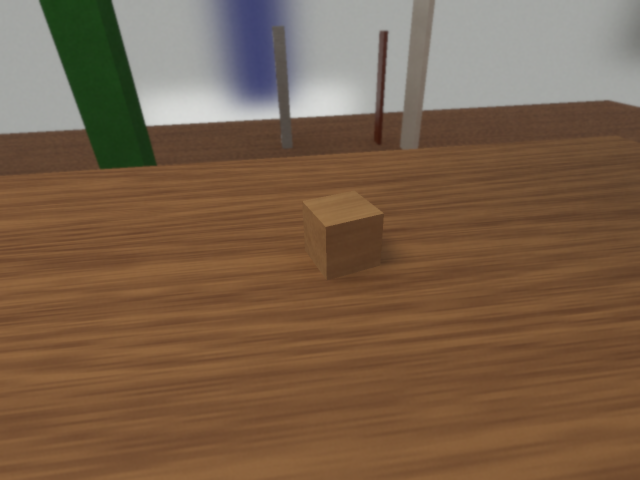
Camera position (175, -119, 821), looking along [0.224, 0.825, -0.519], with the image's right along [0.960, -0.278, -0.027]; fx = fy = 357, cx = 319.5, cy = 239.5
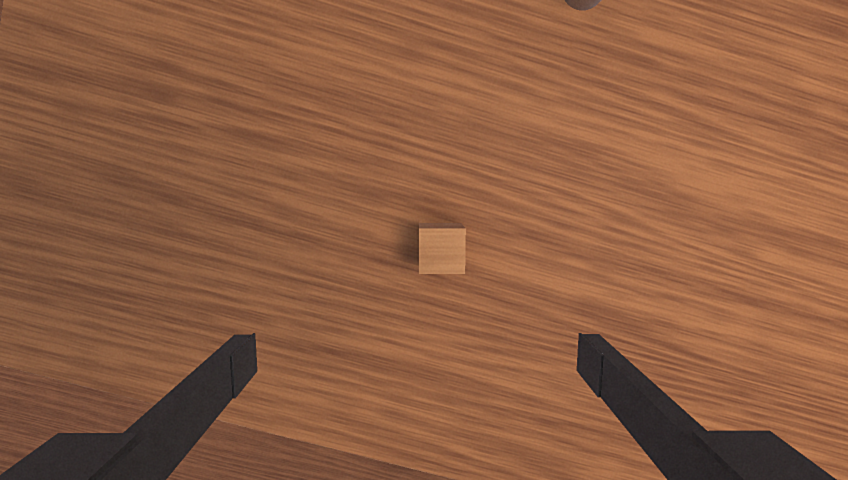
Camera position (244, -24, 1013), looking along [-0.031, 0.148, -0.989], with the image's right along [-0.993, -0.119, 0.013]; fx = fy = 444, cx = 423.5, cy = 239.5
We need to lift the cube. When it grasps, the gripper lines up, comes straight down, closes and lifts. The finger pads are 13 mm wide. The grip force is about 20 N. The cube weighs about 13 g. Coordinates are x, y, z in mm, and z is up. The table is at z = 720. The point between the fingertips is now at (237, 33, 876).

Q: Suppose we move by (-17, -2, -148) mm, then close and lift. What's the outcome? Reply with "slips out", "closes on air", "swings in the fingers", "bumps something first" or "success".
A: success
